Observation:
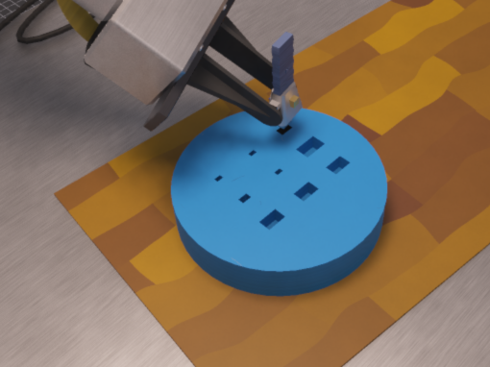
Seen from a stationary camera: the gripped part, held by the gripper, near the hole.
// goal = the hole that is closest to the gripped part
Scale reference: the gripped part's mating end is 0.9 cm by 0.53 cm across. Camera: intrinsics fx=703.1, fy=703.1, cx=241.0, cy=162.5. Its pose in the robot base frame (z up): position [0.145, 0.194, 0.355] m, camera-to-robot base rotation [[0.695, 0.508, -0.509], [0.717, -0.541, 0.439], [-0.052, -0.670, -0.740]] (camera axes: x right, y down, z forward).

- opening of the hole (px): [284, 129]
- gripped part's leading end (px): [284, 123]
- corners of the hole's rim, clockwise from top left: [275, 130], [285, 123], [292, 127], [282, 135]
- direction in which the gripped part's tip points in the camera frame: [0.06, 0.66, 0.75]
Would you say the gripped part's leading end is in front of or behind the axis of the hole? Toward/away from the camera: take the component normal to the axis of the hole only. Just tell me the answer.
in front
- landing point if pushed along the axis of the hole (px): [284, 133]
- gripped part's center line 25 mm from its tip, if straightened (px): [284, 94]
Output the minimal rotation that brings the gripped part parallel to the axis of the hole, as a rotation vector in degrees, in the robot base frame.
[-1, 0, 0]
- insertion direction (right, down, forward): [0.05, 0.67, 0.74]
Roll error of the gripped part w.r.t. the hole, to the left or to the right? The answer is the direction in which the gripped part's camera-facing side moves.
right
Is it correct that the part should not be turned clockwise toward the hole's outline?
No
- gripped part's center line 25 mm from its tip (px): [283, 95]
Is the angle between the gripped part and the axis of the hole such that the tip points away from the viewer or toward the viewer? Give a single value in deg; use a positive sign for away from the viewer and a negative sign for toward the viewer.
1
